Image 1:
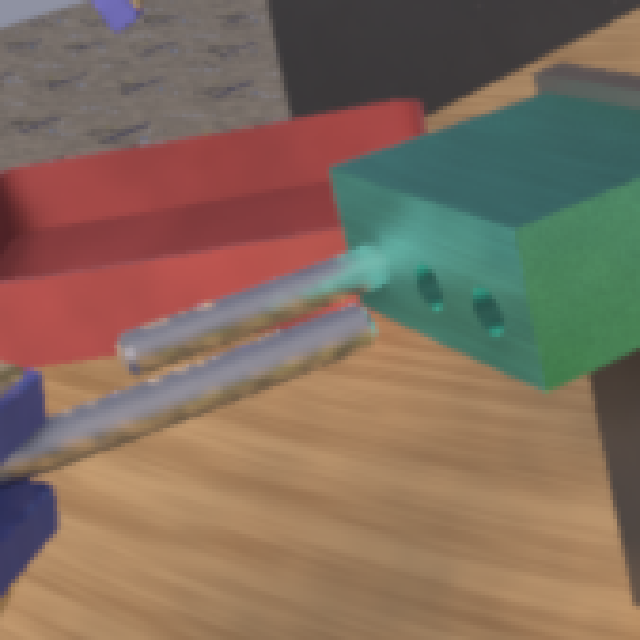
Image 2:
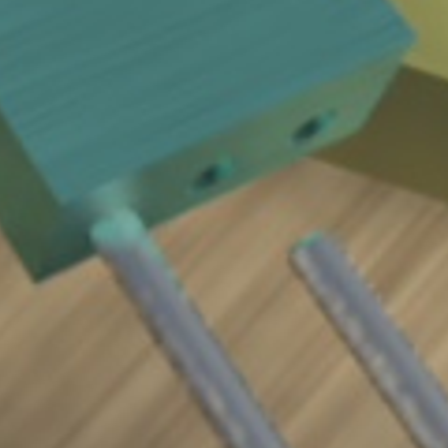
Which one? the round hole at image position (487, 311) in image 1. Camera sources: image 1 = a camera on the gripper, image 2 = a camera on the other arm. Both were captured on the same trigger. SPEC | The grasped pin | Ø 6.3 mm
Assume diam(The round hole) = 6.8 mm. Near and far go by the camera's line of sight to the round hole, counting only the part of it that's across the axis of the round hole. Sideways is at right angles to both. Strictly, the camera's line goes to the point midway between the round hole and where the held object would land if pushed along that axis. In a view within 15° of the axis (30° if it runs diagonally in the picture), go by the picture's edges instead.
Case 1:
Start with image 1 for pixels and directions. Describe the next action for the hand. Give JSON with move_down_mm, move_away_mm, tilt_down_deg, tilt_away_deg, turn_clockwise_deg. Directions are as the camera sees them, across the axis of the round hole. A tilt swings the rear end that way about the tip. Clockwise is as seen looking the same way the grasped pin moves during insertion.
{"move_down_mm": 4.6, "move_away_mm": -8.6, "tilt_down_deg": 0, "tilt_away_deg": 0, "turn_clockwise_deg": 0}
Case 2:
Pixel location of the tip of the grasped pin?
(367, 323)
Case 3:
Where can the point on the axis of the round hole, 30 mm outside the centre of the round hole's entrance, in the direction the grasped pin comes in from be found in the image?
(283, 396)
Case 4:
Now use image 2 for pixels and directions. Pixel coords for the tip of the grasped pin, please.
(305, 240)
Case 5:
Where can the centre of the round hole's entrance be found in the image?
(312, 127)
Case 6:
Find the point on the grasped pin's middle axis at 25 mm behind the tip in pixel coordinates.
(432, 420)
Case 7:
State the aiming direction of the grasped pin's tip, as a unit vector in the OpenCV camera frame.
[-0.46, -0.80, 0.38]
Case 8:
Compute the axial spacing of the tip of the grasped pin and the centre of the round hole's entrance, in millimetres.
12.4 mm
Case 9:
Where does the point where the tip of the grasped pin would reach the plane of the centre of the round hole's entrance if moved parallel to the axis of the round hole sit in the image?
(246, 157)
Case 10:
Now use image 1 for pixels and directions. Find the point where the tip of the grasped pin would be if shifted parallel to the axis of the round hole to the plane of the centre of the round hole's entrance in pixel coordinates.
(446, 291)
